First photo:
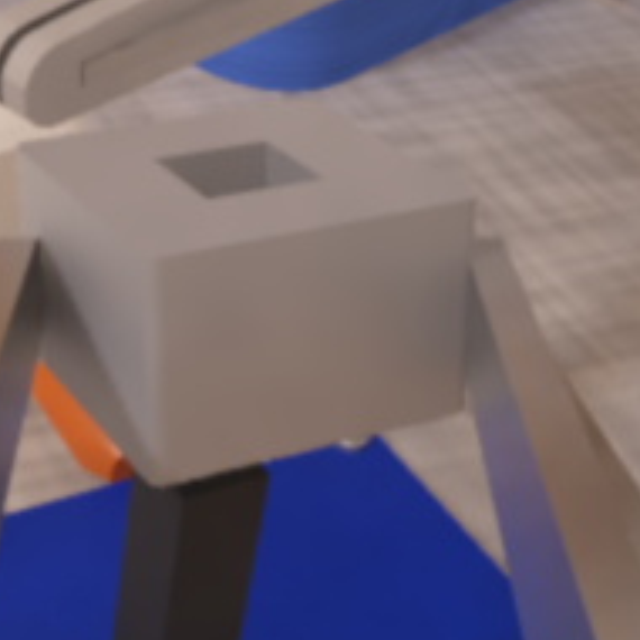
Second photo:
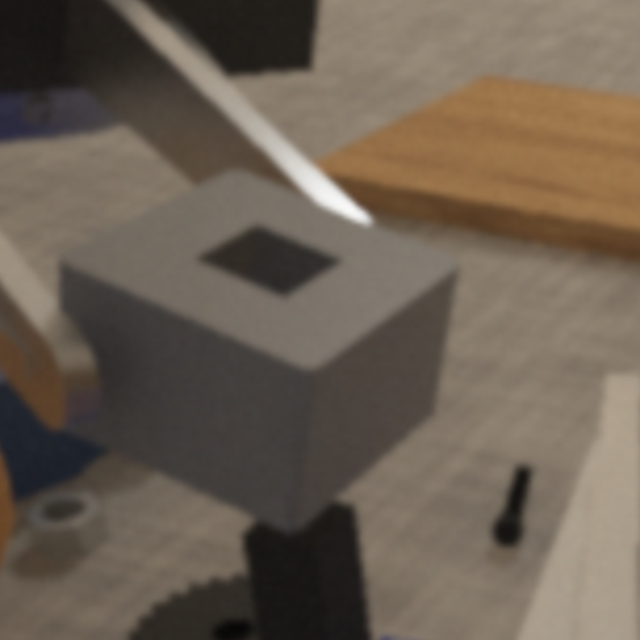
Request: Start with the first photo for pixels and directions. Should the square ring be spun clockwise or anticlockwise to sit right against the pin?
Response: anticlockwise

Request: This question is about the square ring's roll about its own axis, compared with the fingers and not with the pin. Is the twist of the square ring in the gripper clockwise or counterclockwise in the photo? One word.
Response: counterclockwise

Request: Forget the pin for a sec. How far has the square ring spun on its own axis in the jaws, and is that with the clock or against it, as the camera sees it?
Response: 26 degrees against the clock

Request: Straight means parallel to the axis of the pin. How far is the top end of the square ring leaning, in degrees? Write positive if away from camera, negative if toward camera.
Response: +11°

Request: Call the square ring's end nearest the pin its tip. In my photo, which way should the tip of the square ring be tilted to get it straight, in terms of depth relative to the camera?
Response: Away from the camera

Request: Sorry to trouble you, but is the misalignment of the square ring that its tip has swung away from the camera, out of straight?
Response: No

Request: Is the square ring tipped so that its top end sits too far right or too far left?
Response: left

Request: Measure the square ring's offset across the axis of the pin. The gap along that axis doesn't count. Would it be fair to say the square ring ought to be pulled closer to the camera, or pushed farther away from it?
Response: pushed

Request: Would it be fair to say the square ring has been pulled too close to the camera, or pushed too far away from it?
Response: pulled

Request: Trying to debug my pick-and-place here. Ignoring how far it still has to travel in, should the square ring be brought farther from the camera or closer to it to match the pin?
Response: Farther

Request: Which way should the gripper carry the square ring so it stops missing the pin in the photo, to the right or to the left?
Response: It should carry it to the left.

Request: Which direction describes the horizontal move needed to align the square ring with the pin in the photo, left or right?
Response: Left

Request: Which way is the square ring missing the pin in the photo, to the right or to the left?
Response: It's missing it to the right.
